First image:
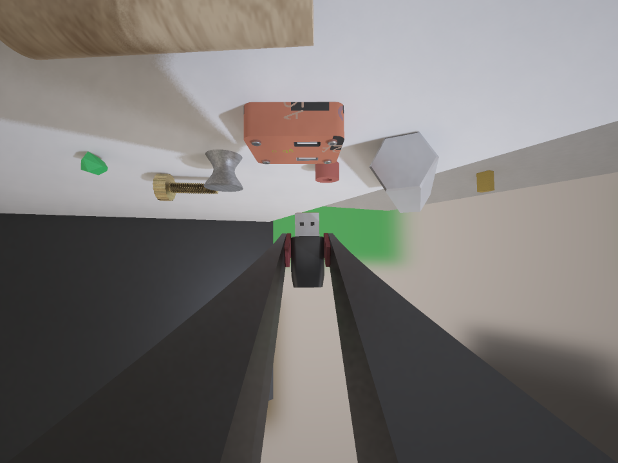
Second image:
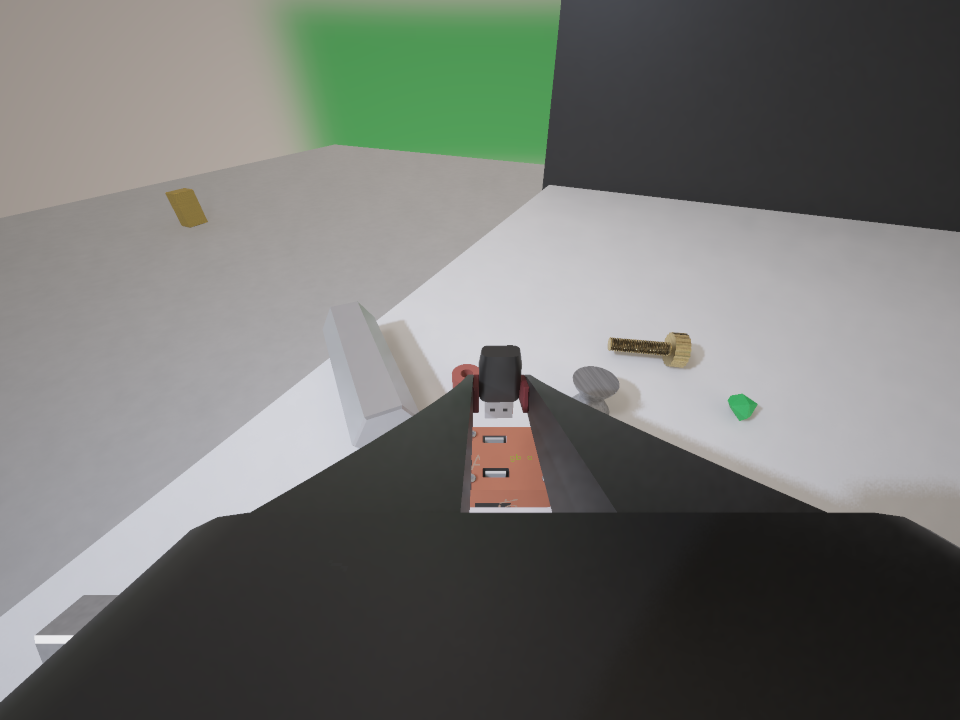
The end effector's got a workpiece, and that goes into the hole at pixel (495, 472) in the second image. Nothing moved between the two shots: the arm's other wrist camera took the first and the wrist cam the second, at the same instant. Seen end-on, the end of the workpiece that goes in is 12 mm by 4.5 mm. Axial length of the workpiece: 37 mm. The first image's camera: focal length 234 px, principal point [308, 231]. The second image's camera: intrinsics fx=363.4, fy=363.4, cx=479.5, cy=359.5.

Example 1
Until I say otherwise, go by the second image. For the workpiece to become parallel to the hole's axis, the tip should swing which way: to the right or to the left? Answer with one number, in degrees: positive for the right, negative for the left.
0
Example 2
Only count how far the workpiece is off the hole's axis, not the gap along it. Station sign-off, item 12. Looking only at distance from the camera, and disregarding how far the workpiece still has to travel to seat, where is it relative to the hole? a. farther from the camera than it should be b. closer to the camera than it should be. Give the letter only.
a
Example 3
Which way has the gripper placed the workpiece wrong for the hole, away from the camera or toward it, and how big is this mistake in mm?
Away from the camera, 7.5 mm.
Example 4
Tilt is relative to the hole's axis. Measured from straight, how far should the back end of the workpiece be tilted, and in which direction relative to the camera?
3°, away from the camera
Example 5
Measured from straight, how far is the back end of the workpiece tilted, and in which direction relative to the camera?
3°, toward the camera
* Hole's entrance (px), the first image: [307, 144]
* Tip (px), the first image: [306, 213]
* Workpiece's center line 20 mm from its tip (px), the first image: [307, 252]
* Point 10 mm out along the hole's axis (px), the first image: [307, 164]
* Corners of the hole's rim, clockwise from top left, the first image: [293, 142], [320, 141], [320, 146], [294, 146]
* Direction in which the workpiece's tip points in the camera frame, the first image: [-0.02, -0.99, 0.10]
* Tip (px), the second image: [498, 414]
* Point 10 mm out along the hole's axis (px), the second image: [496, 460]
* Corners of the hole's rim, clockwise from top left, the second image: [482, 467], [509, 467], [509, 477], [482, 477]
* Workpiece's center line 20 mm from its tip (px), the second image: [499, 382]
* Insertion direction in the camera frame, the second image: [0.00, 0.77, 0.63]
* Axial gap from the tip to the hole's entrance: 32.3 mm
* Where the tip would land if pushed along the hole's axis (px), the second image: [496, 459]
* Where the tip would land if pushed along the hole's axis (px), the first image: [306, 150]
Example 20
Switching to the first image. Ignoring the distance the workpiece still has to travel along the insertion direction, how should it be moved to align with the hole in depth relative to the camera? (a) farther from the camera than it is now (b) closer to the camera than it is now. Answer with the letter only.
b
